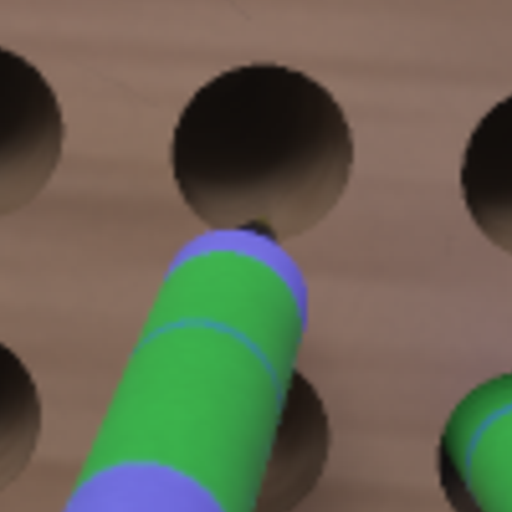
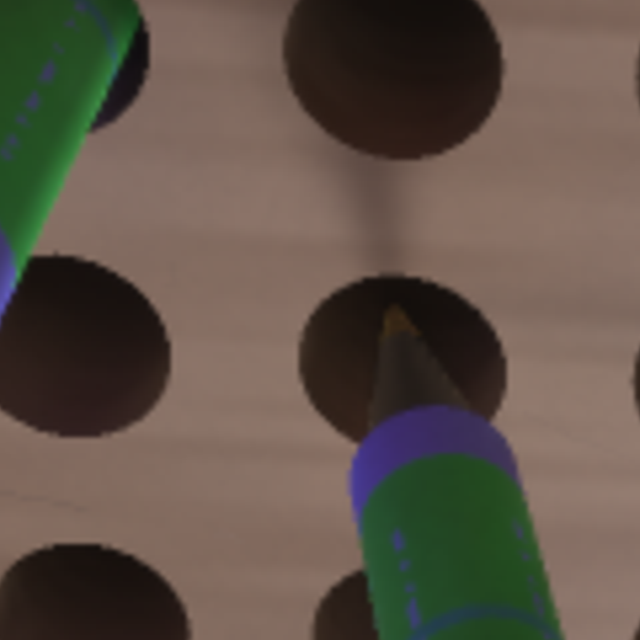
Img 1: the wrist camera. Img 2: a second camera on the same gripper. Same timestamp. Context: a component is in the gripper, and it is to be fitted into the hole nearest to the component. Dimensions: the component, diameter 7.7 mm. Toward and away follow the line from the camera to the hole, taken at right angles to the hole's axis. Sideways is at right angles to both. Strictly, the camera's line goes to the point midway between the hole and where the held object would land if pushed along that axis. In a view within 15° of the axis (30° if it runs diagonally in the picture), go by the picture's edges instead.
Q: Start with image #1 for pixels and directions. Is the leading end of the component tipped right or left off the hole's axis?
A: right

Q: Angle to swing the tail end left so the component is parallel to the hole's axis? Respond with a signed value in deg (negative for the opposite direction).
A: -12

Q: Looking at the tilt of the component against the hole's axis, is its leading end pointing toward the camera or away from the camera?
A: away

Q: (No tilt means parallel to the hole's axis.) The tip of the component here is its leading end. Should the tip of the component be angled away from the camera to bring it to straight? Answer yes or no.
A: no

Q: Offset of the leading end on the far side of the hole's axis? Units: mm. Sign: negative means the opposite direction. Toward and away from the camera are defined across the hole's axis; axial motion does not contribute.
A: 3.2

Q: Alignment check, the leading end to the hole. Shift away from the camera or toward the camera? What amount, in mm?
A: toward, 3.2 mm
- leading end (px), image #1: (263, 222)
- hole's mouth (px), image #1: (262, 153)
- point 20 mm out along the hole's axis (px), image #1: (323, 254)
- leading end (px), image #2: (394, 313)
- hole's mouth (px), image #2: (402, 367)
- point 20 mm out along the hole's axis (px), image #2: (342, 581)
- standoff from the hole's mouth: 1.2 mm
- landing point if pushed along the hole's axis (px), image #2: (397, 302)
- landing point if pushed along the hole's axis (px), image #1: (259, 217)
